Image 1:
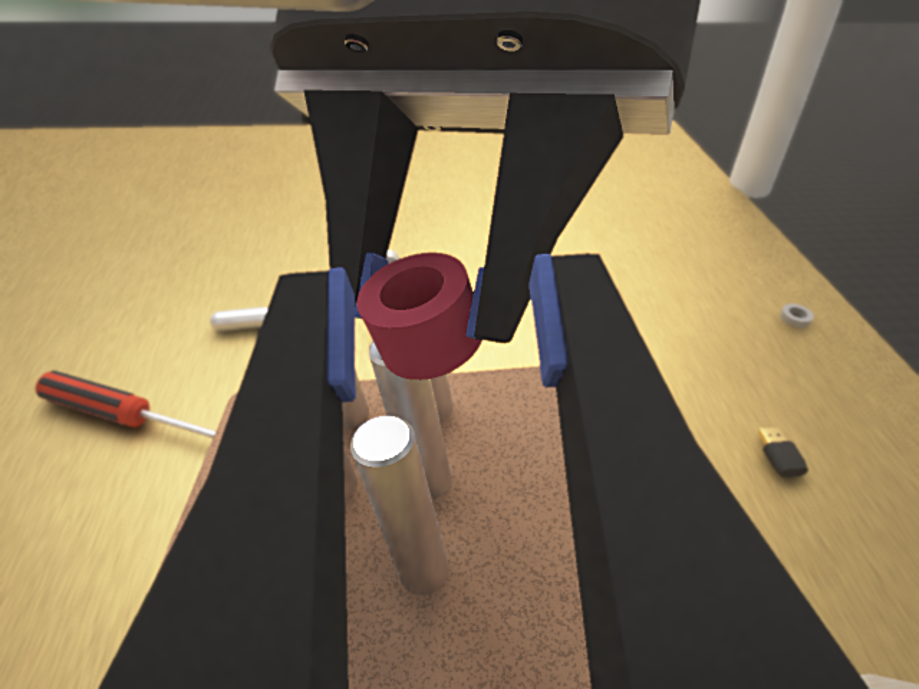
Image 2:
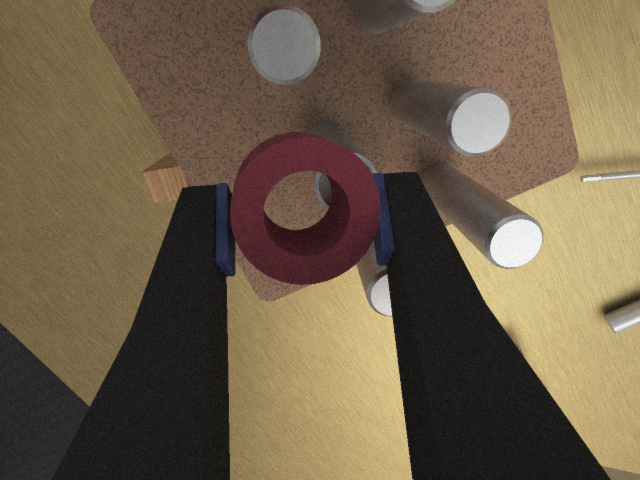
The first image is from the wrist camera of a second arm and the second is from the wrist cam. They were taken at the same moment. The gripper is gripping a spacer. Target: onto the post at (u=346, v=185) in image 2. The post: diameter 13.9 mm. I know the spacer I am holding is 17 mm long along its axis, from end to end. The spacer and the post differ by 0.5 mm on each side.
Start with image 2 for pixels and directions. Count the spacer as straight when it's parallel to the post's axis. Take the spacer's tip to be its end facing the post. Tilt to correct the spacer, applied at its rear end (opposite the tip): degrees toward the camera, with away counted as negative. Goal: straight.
-4°

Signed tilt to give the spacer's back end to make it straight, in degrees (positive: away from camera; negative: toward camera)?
+4°
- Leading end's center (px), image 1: (432, 340)
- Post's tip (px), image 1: (394, 344)
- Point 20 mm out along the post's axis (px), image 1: (377, 279)
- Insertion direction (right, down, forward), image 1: [0.12, 0.75, 0.65]
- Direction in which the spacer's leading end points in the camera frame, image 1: [0.25, 0.70, 0.67]
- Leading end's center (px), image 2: (296, 195)
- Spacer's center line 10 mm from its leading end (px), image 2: (302, 205)
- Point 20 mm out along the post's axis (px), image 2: (361, 216)
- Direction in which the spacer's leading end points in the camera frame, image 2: [-0.15, -0.29, 0.95]
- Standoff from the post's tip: 3.1 mm
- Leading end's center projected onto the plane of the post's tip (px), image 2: (296, 191)
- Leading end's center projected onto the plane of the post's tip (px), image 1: (434, 350)
